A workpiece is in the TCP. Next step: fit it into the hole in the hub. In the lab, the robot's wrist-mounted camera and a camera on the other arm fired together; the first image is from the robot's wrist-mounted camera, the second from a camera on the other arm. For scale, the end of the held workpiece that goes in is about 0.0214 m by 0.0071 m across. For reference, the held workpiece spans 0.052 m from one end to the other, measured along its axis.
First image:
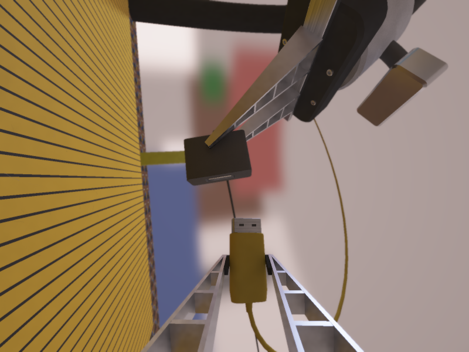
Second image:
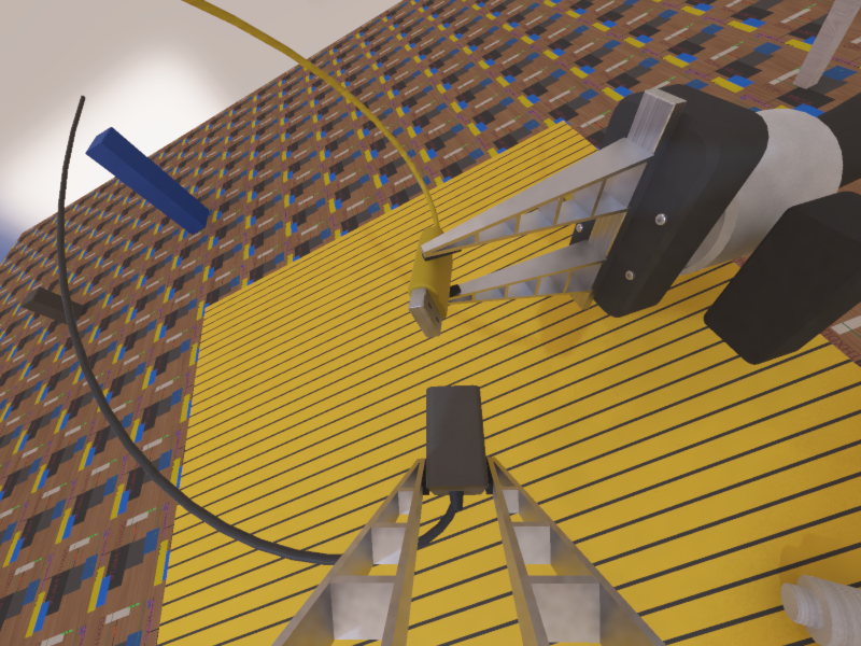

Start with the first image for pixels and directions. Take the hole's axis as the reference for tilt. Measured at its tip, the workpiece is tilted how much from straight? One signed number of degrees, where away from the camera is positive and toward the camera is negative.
+6.4°
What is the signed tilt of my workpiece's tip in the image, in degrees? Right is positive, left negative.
8.0°
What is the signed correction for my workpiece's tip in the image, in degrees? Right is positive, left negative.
-8.0°
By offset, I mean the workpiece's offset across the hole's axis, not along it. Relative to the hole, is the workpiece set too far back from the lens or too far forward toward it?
Too far back from the lens, 9.7 mm.
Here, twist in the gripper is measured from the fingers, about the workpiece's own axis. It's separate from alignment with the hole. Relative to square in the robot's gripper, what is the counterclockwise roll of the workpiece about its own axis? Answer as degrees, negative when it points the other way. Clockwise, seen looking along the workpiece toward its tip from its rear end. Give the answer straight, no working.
-17.4
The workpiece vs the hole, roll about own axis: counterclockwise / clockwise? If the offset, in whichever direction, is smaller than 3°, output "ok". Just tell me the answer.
clockwise
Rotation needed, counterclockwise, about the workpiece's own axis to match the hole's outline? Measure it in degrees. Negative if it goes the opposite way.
17.4
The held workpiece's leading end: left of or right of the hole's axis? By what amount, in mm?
14.9 mm right
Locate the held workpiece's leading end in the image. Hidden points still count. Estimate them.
(246, 218)
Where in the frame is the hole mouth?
(220, 178)
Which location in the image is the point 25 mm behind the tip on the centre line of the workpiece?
(247, 255)
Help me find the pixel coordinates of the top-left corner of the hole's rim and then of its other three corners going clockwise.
(204, 179), (234, 174), (234, 177), (206, 181)
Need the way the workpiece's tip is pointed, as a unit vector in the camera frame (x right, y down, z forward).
[-0.01, -0.92, 0.39]
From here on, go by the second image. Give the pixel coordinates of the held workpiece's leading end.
(424, 322)
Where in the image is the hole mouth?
(452, 405)
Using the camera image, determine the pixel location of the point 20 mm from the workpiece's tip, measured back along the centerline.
(430, 289)
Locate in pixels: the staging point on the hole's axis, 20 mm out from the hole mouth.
(450, 361)
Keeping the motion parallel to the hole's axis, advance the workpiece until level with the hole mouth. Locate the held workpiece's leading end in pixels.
(424, 395)
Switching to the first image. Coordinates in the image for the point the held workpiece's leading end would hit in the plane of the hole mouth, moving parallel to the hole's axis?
(239, 178)
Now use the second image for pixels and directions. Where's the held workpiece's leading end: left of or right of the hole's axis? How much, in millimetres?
10.9 mm left
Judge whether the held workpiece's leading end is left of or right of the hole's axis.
left
